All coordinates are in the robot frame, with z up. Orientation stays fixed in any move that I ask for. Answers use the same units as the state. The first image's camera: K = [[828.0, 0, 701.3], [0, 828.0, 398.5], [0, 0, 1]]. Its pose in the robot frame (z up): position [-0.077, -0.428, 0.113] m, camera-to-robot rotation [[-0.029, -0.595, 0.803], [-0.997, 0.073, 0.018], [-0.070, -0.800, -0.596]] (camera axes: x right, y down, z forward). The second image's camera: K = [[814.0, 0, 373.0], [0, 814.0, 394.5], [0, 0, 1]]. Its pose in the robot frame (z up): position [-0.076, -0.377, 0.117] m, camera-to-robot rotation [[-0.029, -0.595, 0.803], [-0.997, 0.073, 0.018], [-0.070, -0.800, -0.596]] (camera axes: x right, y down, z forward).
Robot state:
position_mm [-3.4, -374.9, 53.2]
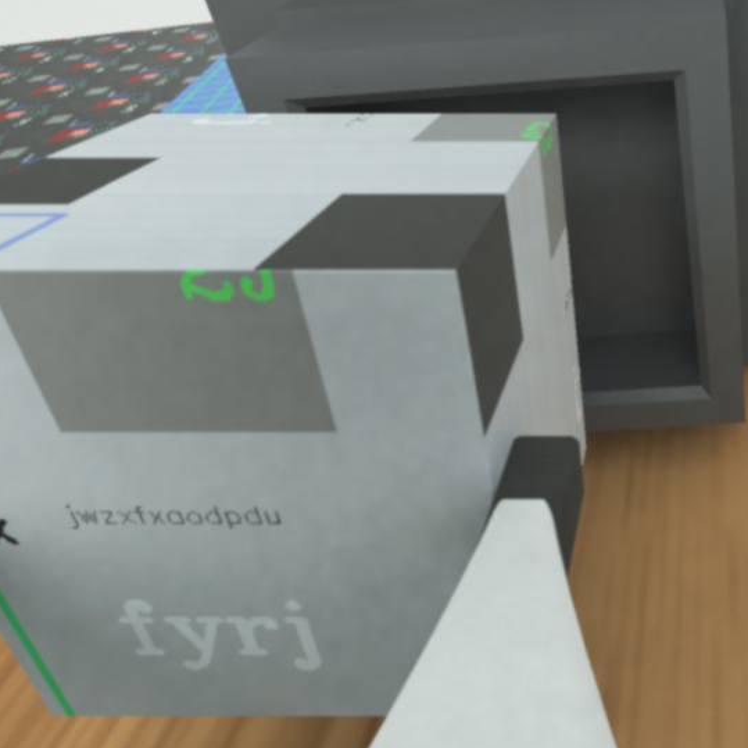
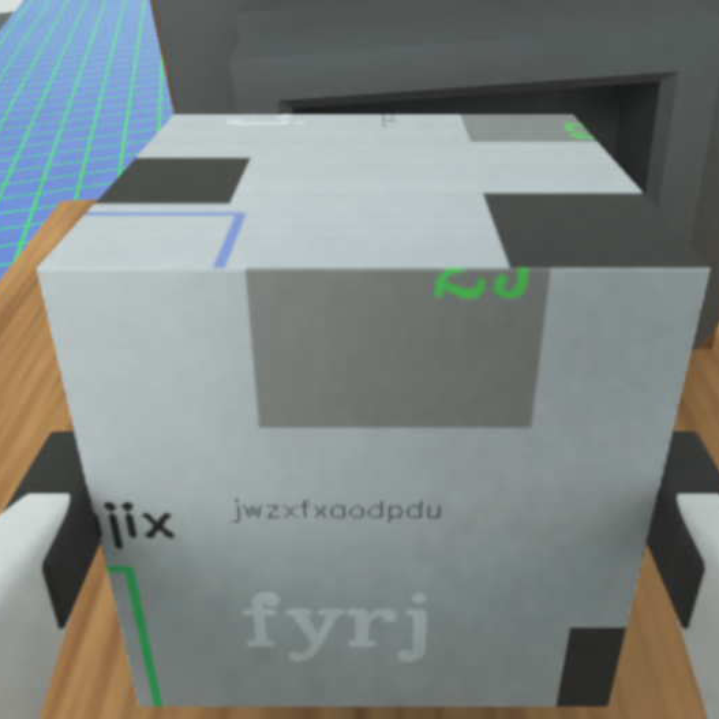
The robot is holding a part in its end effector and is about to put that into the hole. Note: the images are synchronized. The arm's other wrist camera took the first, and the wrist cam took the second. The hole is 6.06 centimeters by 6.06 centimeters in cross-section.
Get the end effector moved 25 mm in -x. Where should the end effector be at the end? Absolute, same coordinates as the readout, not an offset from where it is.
[-28.4, -374.9, 53.2]

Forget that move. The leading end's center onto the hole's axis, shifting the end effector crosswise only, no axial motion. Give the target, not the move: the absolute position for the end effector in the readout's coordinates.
[-3.8, -393.7, 50.2]
